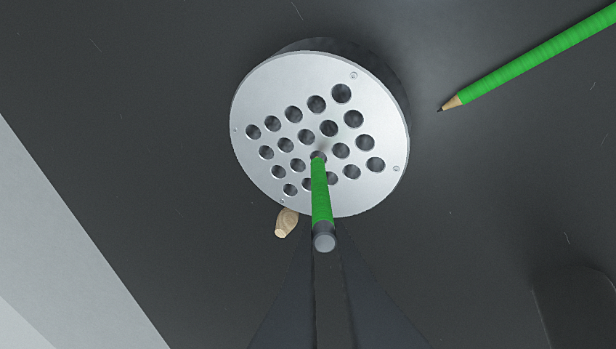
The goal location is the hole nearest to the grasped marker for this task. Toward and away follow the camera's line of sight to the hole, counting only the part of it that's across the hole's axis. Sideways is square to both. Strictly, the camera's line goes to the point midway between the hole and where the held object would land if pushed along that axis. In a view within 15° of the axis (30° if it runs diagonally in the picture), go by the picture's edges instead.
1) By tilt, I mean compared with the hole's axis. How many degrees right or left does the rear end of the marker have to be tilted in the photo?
9° left.

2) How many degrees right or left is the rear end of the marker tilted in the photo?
9° right.

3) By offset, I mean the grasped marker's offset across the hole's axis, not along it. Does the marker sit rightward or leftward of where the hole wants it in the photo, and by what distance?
Leftward, 1.9 mm

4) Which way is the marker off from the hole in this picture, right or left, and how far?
Left, 1.9 mm

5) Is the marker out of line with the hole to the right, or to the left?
left

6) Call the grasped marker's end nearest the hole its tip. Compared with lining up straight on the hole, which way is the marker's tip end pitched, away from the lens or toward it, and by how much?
Away from the lens, 20°

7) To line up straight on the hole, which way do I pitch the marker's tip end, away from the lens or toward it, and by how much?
Toward the lens, 20°

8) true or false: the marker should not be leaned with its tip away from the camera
true

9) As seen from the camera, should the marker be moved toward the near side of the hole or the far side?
far

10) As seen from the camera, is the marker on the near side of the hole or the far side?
near

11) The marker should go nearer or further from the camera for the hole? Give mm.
Further, 1.7 mm.
